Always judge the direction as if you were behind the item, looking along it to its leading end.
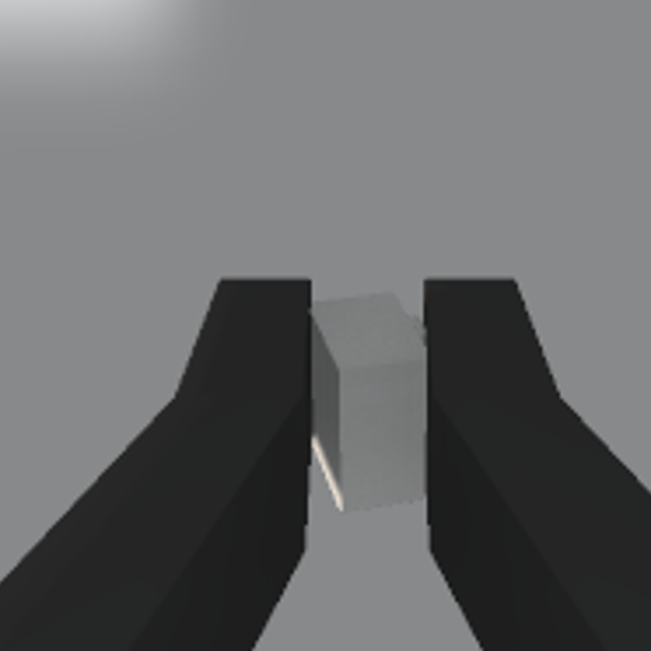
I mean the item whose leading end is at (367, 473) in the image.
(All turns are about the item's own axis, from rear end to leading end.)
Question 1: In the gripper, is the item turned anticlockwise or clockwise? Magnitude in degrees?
anticlockwise, 15°

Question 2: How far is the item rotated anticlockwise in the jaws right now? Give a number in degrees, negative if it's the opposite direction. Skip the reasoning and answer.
15
